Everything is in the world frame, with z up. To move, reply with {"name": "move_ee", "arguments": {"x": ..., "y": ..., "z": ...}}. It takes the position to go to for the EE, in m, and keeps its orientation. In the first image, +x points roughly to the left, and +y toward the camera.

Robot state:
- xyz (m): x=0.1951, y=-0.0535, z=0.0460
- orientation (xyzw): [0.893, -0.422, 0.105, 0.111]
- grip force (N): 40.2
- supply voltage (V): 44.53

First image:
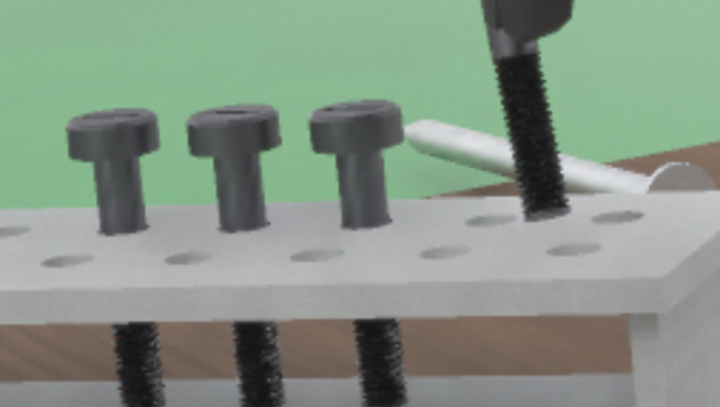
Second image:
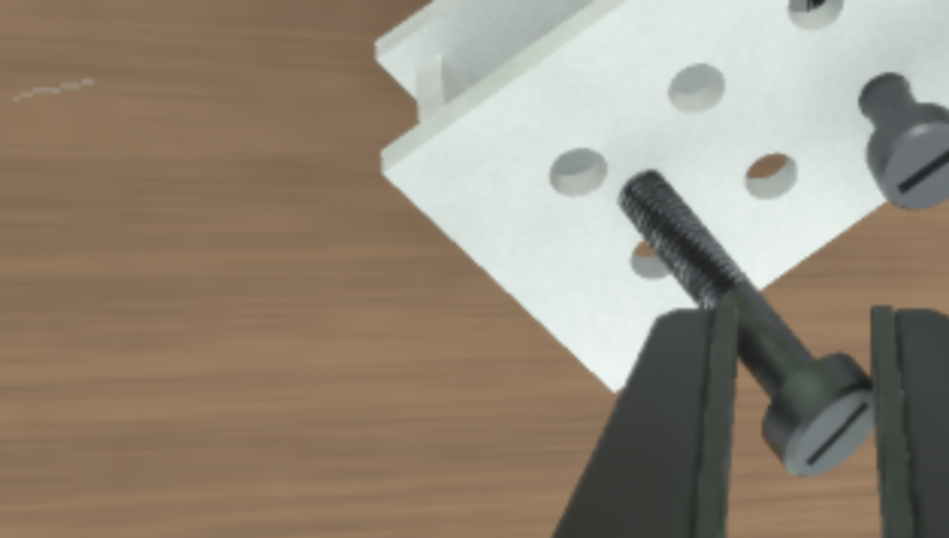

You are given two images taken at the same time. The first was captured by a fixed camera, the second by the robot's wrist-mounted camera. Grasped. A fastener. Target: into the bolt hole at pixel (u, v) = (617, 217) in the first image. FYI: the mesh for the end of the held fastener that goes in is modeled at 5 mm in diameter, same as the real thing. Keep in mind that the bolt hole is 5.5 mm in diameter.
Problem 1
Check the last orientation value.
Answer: [0.893, -0.422, 0.105, 0.111]

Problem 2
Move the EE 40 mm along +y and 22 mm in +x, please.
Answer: {"name": "move_ee", "arguments": {"x": 0.2171, "y": -0.0135, "z": 0.0460}}
